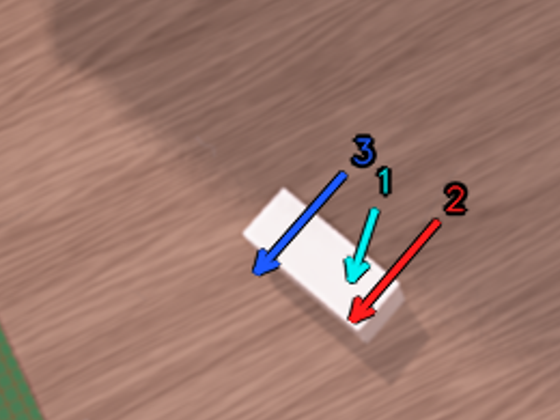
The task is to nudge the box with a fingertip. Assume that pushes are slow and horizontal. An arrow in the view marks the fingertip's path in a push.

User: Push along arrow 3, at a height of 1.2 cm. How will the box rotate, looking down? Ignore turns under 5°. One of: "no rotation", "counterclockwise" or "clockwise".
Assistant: counterclockwise
